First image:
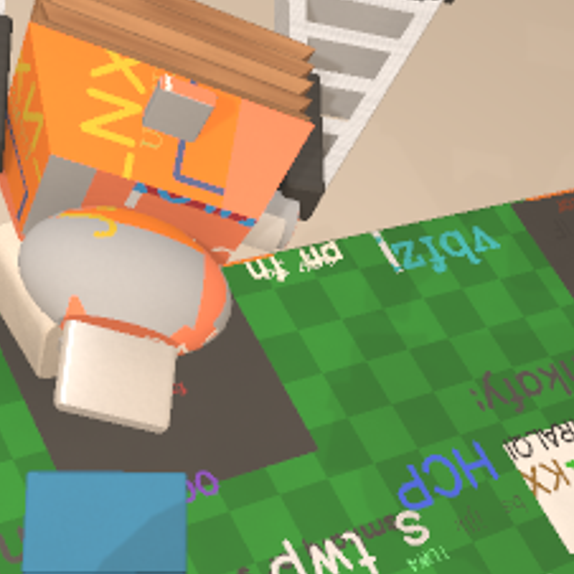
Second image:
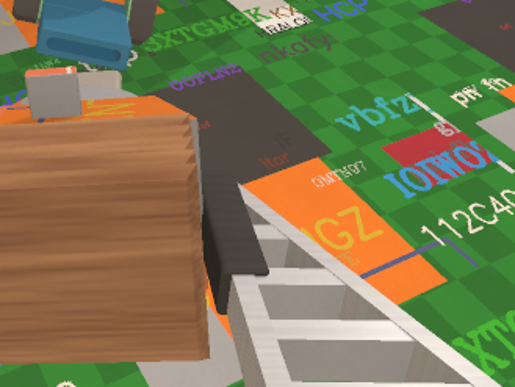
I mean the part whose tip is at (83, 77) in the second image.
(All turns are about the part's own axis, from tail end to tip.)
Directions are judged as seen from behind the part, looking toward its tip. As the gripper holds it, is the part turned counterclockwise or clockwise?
counterclockwise
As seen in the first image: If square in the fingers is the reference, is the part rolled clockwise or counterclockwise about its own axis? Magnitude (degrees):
clockwise, 8°
